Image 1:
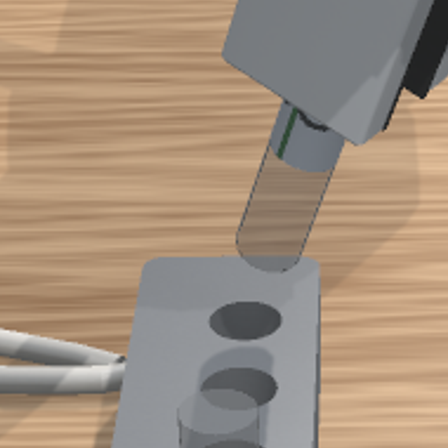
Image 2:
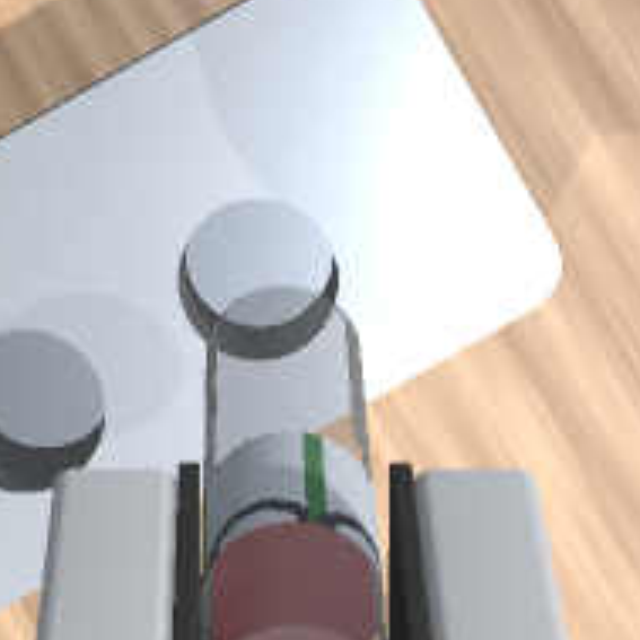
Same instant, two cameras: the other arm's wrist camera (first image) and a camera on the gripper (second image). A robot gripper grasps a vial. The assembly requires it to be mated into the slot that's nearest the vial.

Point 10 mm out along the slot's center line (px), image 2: (257, 298)
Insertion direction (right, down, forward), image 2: [0.01, 0.07, 1.00]
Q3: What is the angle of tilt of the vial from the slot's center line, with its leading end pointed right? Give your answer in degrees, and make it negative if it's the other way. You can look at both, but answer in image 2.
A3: -1
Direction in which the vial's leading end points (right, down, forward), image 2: [0.00, -0.28, 0.96]
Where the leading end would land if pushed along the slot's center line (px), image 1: (268, 320)
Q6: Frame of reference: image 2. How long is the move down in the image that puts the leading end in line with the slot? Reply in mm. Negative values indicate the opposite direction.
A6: -2.9
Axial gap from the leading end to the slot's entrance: 11.3 mm
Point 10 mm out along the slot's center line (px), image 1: (243, 259)
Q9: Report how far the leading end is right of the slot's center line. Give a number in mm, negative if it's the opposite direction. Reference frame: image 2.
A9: 1.6
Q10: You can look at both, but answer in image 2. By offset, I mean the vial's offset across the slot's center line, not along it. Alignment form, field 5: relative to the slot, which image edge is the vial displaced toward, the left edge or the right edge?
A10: Right edge
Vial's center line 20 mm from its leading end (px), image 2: (289, 524)
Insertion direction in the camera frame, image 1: [0.04, 0.75, 0.66]
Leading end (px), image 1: (266, 251)
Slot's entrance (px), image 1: (245, 320)
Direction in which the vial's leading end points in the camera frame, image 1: [-0.26, 0.60, 0.76]
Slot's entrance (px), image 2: (258, 279)
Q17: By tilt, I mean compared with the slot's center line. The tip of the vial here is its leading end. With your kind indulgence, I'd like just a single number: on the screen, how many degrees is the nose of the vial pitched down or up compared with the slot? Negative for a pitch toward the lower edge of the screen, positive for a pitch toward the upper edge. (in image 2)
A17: +20°
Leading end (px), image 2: (283, 348)
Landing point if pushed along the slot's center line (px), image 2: (282, 323)
